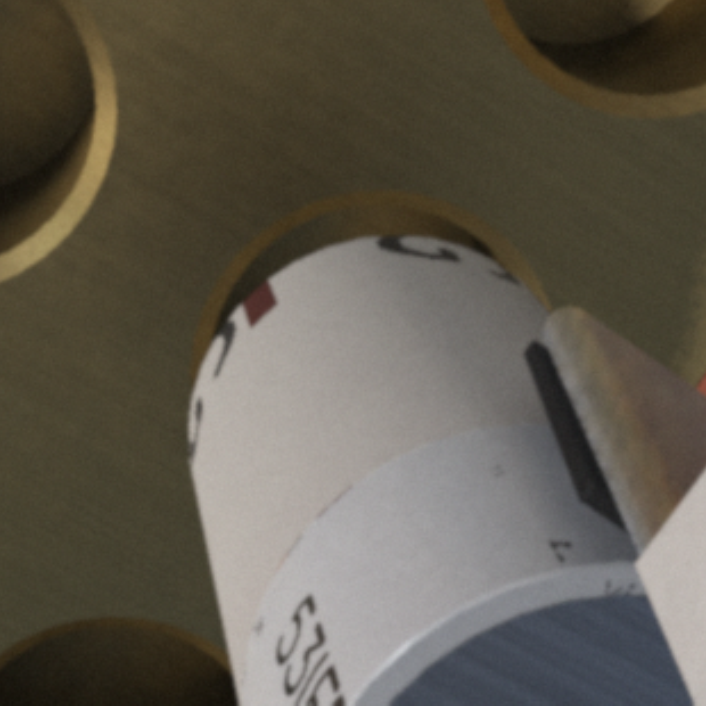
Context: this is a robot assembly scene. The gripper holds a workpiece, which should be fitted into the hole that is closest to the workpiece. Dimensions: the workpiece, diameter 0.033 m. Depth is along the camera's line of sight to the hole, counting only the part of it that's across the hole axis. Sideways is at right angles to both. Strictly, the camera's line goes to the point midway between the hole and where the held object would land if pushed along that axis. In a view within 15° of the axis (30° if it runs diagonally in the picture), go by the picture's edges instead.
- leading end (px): (386, 425)
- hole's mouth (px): (376, 370)
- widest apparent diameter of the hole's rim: 332 px
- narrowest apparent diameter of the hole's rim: 312 px
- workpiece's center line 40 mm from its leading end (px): (501, 660)
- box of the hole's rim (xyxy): [211, 210, 539, 525]

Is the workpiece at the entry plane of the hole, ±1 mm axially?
no
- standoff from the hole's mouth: 35.9 mm
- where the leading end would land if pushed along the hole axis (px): (339, 301)

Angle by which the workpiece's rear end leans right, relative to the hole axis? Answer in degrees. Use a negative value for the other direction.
2

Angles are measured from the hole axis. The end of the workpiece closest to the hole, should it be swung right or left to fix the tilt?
It should be swung right.

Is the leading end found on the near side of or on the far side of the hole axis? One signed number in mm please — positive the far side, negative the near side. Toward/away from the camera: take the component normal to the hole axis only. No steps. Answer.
-8.5

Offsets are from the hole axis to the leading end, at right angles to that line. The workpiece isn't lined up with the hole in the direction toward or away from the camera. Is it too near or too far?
Too near

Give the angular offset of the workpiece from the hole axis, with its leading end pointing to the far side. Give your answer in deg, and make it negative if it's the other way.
-2
